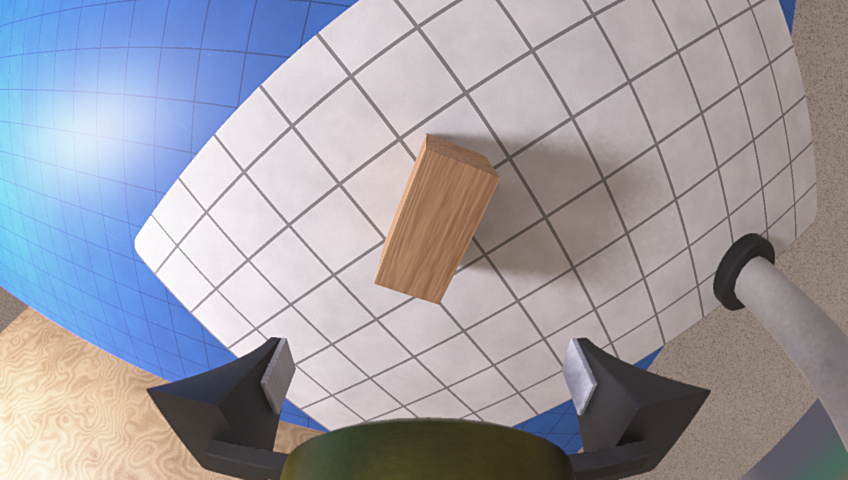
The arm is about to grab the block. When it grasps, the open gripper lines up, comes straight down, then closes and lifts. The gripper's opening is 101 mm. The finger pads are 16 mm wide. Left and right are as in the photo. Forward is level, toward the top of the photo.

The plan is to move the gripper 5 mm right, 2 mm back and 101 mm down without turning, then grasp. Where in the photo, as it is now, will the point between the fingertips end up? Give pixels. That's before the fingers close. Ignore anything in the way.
[436, 239]

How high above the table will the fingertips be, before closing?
63 mm

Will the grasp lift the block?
No

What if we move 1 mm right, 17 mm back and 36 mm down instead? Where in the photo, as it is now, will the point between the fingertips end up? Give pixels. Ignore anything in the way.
[430, 330]
